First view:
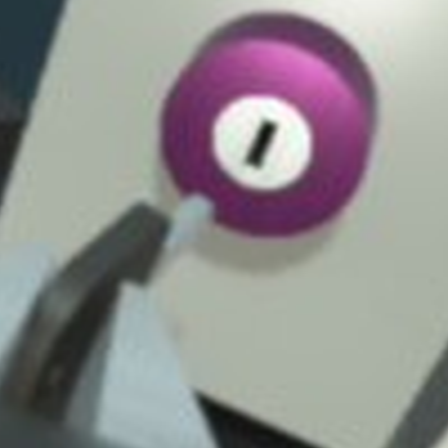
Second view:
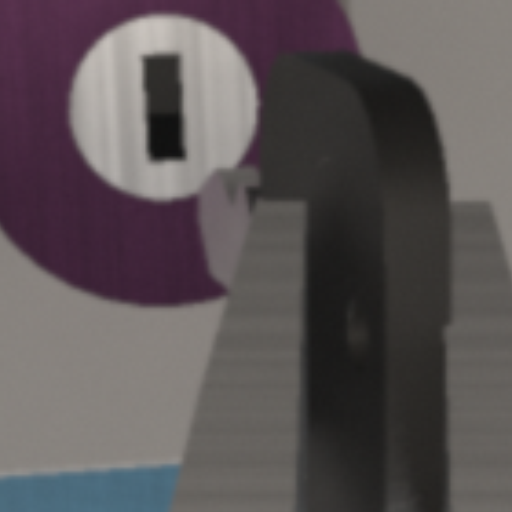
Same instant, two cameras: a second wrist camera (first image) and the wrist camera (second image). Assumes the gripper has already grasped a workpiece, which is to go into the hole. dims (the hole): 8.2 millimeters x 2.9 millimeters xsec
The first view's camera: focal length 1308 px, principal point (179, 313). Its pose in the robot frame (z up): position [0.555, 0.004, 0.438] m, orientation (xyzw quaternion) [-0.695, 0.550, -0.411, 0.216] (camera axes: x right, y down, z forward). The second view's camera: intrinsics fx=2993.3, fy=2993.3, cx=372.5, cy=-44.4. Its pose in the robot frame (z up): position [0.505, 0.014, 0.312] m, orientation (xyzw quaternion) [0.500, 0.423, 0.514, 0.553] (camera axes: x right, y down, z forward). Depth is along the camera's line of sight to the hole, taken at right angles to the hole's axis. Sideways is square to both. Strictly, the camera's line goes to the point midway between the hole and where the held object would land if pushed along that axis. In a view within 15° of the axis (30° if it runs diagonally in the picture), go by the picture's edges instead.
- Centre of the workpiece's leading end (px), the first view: (201, 213)
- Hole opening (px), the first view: (261, 143)
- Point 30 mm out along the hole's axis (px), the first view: (215, 242)
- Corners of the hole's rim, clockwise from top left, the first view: (263, 115), (281, 123), (260, 171), (242, 163)
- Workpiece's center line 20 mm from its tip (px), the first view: (128, 283)
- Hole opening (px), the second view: (163, 107)
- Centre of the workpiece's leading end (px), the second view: (218, 204)
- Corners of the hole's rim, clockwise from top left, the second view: (141, 54), (180, 52), (186, 160), (147, 162)
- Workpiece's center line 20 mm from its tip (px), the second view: (294, 261)
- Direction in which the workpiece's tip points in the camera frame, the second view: [-0.27, -0.09, 0.96]
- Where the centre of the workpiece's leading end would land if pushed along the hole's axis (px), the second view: (206, 124)
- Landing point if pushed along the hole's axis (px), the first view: (245, 126)
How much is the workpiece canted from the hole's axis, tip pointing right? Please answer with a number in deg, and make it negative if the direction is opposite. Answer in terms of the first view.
11.1
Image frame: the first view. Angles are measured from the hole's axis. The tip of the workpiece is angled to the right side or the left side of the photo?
It is angled to the right side.
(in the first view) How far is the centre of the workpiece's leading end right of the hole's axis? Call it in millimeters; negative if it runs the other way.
-3
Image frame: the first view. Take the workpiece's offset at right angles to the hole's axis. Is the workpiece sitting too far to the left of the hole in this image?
Yes
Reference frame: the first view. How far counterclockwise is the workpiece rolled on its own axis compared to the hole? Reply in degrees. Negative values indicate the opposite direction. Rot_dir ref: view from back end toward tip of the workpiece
-2.6
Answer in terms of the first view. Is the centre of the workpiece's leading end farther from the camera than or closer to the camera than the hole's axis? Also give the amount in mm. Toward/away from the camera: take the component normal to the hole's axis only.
1 mm closer
